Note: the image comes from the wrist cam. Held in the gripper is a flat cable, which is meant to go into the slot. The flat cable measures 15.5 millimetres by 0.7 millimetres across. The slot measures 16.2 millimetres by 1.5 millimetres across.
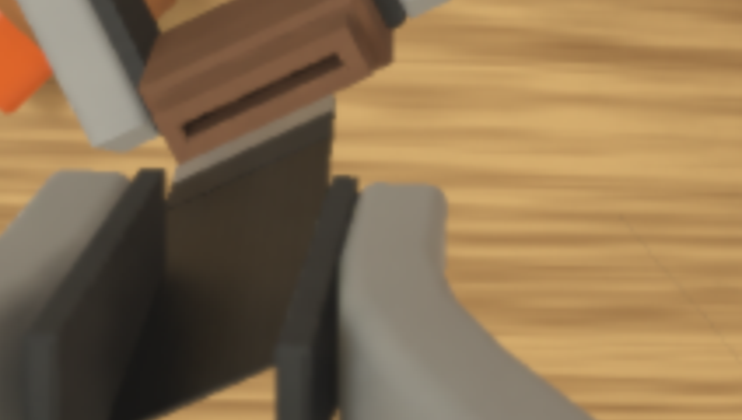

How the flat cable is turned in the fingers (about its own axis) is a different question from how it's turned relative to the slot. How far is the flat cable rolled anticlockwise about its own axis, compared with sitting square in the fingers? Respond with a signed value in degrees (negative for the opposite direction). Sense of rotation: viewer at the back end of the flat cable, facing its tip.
27
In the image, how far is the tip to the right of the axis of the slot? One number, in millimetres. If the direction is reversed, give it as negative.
0.1
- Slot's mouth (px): (261, 96)
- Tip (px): (255, 133)
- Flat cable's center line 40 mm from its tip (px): (219, 338)
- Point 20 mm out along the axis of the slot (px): (246, 177)
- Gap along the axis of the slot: 9.9 mm
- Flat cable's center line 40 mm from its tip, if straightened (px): (216, 338)
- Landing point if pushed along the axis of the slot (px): (262, 96)
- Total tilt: 0°
